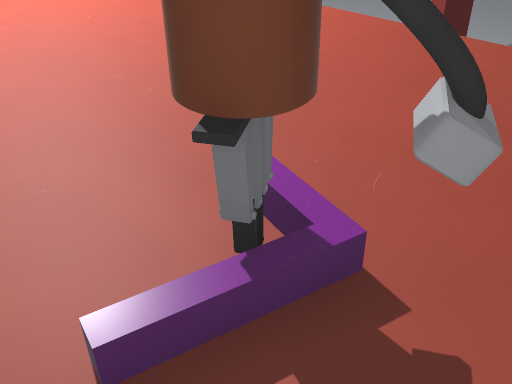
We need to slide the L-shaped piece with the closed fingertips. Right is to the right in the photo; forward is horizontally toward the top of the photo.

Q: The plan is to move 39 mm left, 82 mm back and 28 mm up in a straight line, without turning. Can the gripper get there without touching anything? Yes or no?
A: No
